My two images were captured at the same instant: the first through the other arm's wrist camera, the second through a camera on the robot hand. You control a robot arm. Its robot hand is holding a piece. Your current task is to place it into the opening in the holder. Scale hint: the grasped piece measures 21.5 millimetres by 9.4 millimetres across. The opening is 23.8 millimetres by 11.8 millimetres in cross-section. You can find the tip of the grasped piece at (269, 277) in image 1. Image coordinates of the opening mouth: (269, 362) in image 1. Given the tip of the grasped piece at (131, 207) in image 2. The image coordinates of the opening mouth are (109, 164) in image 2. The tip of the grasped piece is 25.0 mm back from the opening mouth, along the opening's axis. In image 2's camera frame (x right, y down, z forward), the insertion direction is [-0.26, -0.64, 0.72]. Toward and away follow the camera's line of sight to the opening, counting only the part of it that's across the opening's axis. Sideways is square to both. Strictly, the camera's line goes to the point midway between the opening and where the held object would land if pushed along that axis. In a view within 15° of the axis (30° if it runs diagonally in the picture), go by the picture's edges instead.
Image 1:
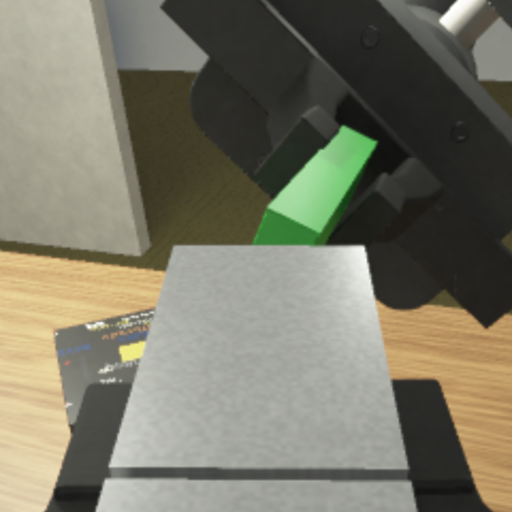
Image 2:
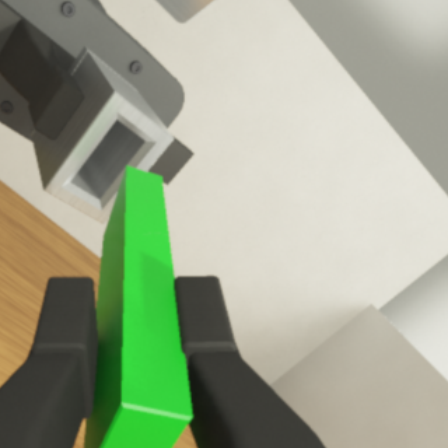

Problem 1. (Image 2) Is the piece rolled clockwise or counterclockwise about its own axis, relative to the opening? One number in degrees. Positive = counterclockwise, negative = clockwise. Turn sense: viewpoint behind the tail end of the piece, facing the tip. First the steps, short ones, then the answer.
Across its tip, its midline runs from (114, 201) to (148, 212)
Matched to the opening, that would run from (117, 196) to (144, 217)
So it's rolled about 21° counterclockwise
So: 21
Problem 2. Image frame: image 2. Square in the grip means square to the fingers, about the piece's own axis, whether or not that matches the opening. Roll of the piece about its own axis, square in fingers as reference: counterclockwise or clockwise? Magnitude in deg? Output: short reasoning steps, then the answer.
Across its tip, its midline runs from (114, 201) to (148, 212)
Square in the fingers, that would run from (113, 207) to (149, 206)
So it's rolled about 19° clockwise
So: Clockwise, 19 deg
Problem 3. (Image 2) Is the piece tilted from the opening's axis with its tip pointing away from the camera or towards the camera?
Away
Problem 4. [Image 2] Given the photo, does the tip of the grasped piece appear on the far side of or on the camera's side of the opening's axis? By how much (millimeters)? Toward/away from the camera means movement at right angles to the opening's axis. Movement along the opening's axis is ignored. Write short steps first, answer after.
Image 2: tip at (131, 207), opening at (109, 164)
Image 1: tip at (269, 277), opening at (269, 362)
Let g be the gap along the axis, d the offset away from image 2's camera, and s the offset to the right in image 2
s ≈ 0.5 mm
In image 2 it looks 12.2 mm out along the axis: 0.47 g + 0.88 d = 12.2
In image 1 it looks 14.3 mm out along the axis: 0.56 g - 0.41 d + 0.72 s = 14.3
Solving: g = 25.2 mm, d = 0.4 mm
So: Far side, 0.4 mm
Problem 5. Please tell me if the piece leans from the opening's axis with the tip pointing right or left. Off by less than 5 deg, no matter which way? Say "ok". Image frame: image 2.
Right
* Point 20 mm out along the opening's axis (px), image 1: (272, 293)
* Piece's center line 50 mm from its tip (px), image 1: (324, 199)
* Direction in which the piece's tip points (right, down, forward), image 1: [-0.24, 0.50, -0.83]
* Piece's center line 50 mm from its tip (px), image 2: (131, 336)
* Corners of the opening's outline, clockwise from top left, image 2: (118, 121), (147, 143), (100, 203), (70, 185)
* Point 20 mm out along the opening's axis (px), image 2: (124, 197)
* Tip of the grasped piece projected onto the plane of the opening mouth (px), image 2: (111, 165)
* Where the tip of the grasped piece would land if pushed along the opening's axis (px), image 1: (265, 361)
